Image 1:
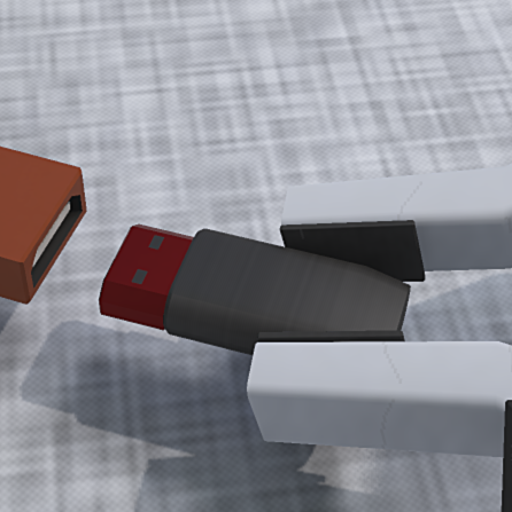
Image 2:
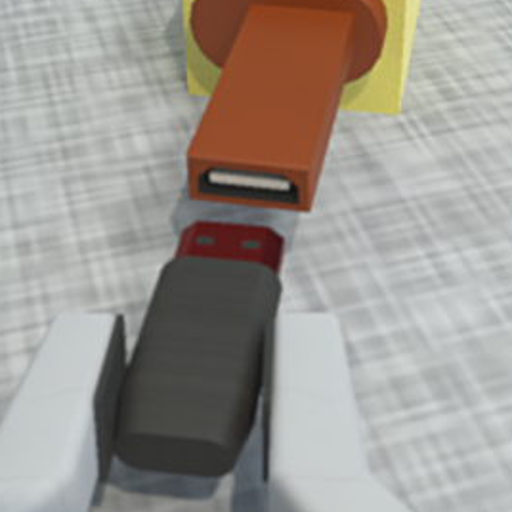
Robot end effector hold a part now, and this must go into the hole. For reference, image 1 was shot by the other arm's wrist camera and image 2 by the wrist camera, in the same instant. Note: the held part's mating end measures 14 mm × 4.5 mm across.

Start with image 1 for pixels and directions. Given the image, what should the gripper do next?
Shift the part 0.0013 m up in the image and 0.0015 m towards the camera. Then slide it straight in.
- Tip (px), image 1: [118, 263]
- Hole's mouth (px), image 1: [56, 235]
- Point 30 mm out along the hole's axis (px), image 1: [273, 296]
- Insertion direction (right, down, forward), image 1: [-0.94, -0.25, 0.24]
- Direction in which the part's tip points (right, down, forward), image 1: [-0.95, -0.22, 0.20]
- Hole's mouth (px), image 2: [247, 184]
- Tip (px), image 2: [234, 234]
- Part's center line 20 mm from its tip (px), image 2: [204, 340]
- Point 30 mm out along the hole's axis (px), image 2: [194, 336]
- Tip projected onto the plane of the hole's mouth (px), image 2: [247, 196]
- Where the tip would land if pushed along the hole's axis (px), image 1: [58, 246]
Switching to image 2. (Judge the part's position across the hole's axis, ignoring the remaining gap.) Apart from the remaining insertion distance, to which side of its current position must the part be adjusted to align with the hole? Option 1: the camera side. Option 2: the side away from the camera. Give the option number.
1
